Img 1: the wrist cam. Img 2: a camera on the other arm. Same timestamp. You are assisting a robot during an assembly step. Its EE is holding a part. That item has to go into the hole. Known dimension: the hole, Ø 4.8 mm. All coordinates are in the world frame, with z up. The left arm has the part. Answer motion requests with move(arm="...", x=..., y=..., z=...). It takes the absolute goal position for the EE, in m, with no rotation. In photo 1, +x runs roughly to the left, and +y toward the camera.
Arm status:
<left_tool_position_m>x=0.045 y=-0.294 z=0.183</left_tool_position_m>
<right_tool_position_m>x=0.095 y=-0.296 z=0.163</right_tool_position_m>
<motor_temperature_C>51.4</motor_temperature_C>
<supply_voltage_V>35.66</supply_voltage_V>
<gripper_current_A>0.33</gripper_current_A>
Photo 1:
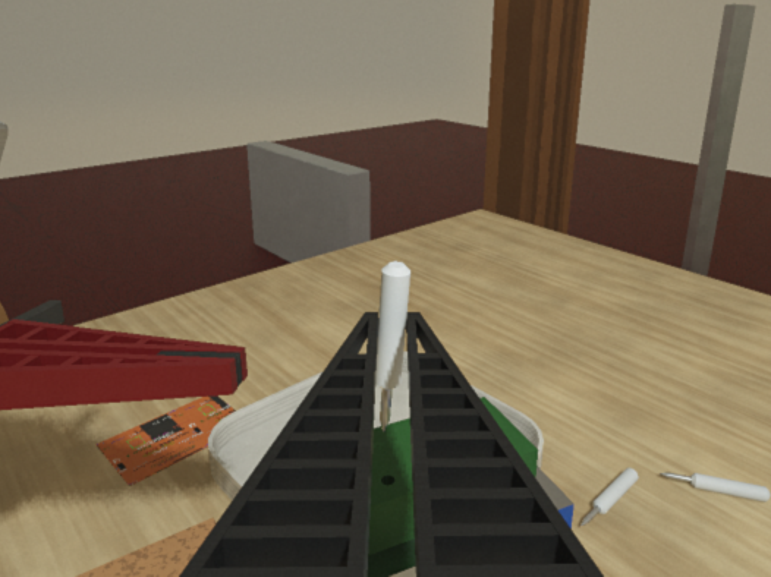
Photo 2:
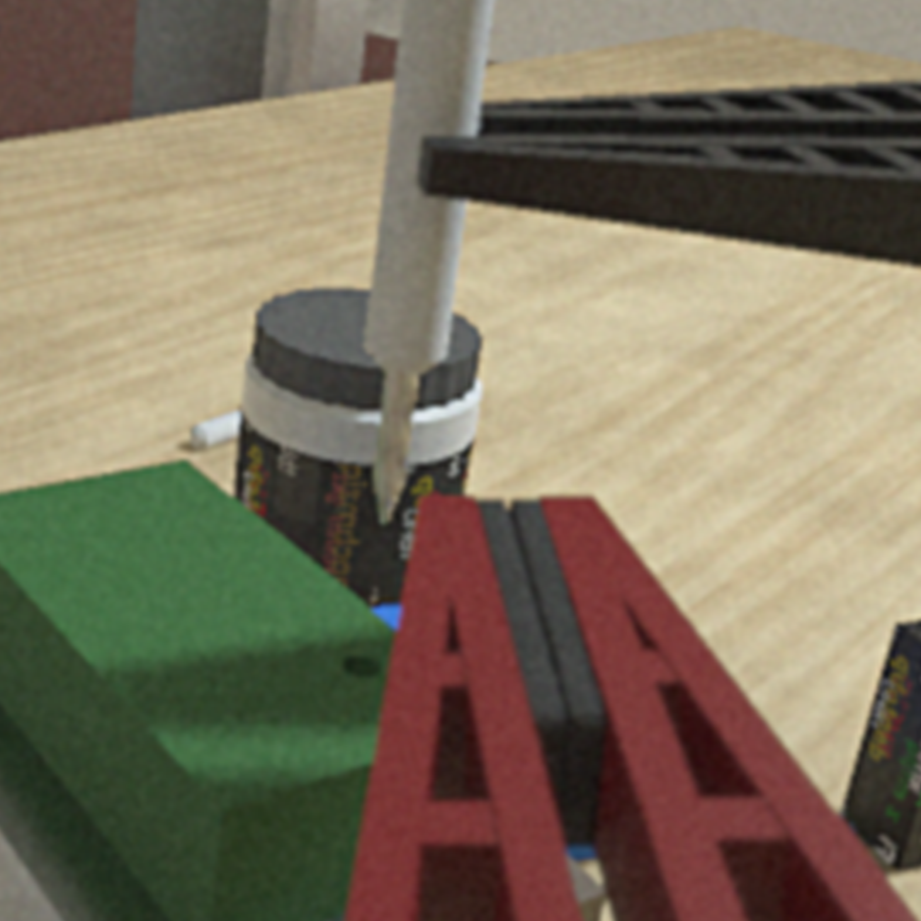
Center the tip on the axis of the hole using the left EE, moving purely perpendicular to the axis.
move(arm="left", x=0.044, y=-0.294, z=0.183)
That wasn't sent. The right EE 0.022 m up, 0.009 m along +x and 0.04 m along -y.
move(arm="right", x=0.104, y=-0.336, z=0.185)
